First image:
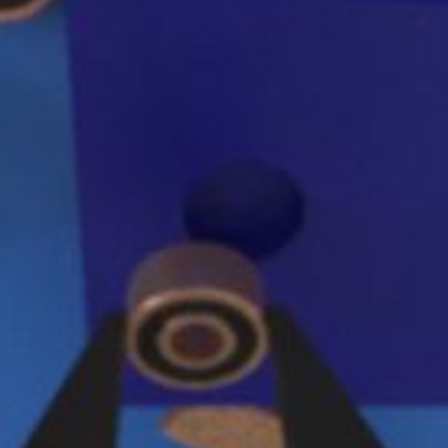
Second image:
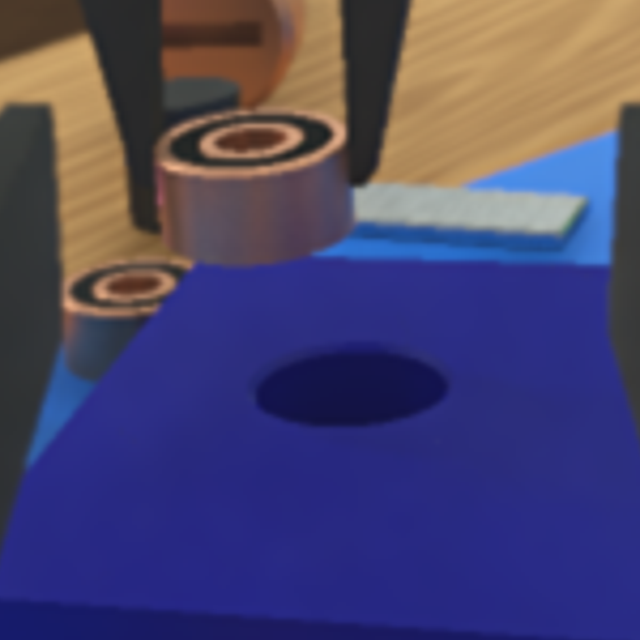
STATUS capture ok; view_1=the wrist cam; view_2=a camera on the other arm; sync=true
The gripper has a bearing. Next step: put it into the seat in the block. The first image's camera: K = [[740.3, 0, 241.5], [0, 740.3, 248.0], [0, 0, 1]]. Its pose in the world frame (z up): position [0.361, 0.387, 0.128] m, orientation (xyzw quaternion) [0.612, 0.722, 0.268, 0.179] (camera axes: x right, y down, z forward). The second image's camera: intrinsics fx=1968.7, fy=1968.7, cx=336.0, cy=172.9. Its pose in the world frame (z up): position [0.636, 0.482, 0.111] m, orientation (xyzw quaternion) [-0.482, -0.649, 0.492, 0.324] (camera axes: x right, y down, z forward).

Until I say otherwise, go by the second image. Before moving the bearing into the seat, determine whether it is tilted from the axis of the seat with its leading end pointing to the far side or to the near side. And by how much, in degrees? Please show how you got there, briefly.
Leading end at (259, 228)
10 mm back along its center line: (251, 145)
If it were straight, that would be at (253, 144)
The difference has a component of 1.0 px to the near side
At about 2.59 px/mm, that's 1.0 / 2.59 = 0.4 mm
Its rear end leans asin(0.4 / 10) = 2° that way, so its leading end points to the far side
Final answer: 2° to the far side

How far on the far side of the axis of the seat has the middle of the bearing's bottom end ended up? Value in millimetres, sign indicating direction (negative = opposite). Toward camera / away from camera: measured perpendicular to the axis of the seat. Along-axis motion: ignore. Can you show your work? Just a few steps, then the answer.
The second image: leading end at (259, 228), seat at (350, 382)
The first image: leading end at (196, 294), seat at (244, 217)
Let g be the gap along the axis, d the offset away from the second image's camera, and s the offset to the right in the second image
s ≈ -9.4 mm
In the second image it looks 18.1 mm out along the axis: 0.91 g + 0.41 d + 0.01 s = 18.1
In the first image it looks 11.5 mm out along the axis: 0.58 g - 0.81 d - 0.06 s = 11.5
Solving: g = 19.7 mm, d = 0.6 mm
Final answer: 0.6

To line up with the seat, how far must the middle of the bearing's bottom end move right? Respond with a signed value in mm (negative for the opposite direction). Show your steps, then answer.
Leading end at (259, 228), seat at (350, 382)
Gap along the axis ≈ 19.6 mm
Pushed straight in, it lands at (270, 385)
Its miss has a component of 80.2 px left
Scale that way ≈ 8.54 px/mm
Offset = 80.2 / 8.54 = 9.4 mm
Final answer: 9.4

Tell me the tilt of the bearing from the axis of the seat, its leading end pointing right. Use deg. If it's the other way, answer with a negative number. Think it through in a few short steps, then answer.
Leading end at (259, 228)
10 mm back along its center line: (251, 145)
If it were straight, that would be at (253, 144)
The difference has a component of 2.2 px left
At about 8.9 px/mm, that's 2.2 / 8.9 = 0.2 mm
Its rear end leans asin(0.2 / 10) = 1° that way, so its leading end points right
Final answer: 1
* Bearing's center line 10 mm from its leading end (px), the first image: (196, 339)
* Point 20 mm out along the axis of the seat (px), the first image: (253, 288)
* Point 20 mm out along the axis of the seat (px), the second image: (341, 221)
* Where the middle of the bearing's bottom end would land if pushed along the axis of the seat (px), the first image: (194, 225)
